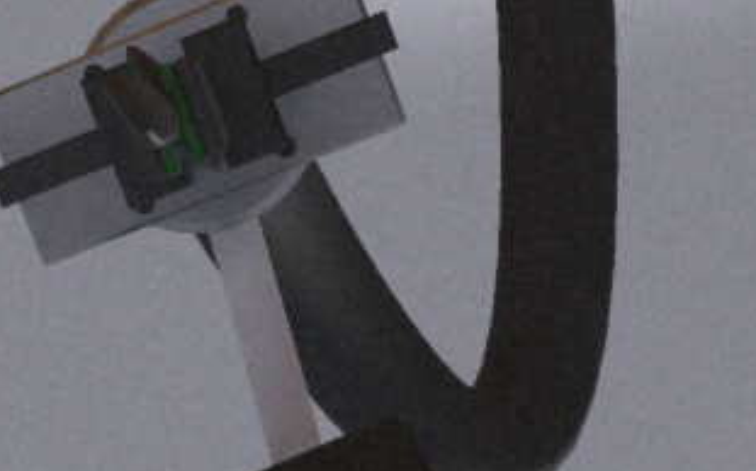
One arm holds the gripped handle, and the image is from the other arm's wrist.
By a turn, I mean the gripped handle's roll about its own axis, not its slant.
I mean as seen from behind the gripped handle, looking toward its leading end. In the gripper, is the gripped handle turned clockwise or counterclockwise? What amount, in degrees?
clockwise, 15.4°
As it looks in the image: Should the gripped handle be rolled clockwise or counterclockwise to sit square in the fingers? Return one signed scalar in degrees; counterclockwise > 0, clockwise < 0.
-15.4
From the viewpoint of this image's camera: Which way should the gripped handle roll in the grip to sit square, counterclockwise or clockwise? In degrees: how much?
clockwise, 15.4°
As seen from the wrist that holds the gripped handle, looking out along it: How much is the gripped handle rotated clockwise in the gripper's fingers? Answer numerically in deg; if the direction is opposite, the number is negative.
+15.4
